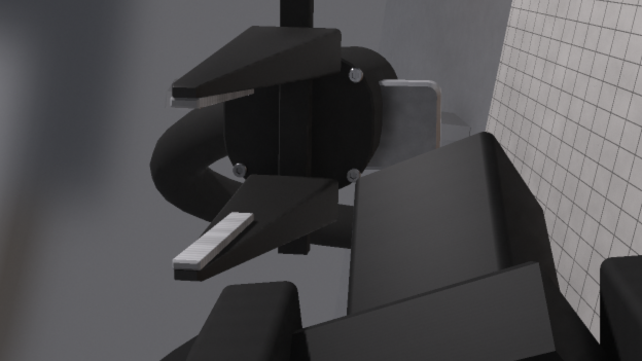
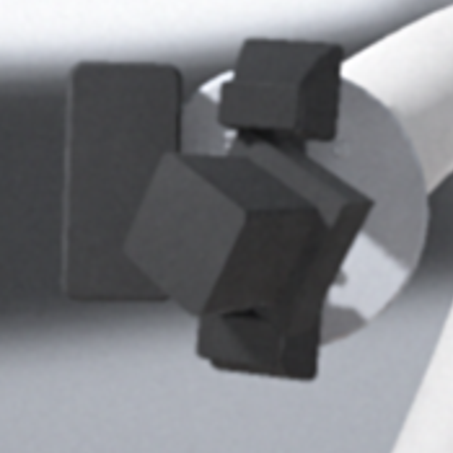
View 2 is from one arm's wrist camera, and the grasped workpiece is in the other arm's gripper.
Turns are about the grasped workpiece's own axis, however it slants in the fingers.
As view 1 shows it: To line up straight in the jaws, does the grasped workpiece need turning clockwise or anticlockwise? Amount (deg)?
clockwise, 26 degrees

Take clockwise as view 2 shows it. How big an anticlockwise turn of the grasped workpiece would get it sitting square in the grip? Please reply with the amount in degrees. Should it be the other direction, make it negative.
26
